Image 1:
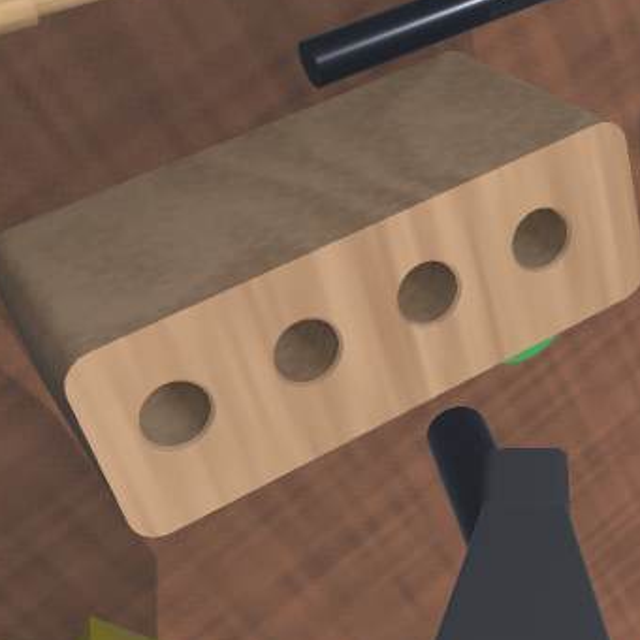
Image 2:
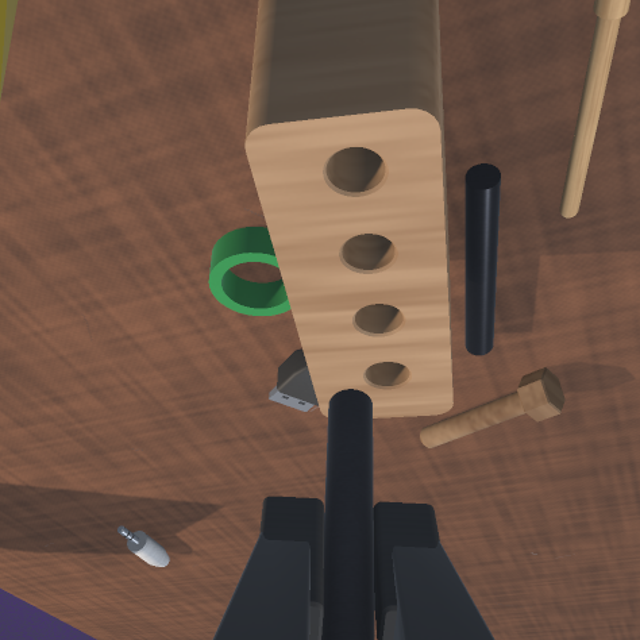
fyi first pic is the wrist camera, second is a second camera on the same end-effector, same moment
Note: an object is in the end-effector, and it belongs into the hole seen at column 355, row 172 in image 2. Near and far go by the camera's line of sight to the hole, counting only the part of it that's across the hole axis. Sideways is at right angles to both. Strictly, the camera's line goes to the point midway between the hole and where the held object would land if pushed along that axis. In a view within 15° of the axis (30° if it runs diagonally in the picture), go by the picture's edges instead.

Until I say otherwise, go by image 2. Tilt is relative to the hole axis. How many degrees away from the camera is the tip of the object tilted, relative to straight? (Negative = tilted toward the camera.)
16.6°
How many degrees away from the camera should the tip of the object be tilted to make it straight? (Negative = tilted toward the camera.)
-16.6°
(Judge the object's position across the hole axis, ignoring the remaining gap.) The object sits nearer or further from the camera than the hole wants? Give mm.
Further, 29.0 mm.
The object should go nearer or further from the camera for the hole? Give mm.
Nearer, 29.0 mm.
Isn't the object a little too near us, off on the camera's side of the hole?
No
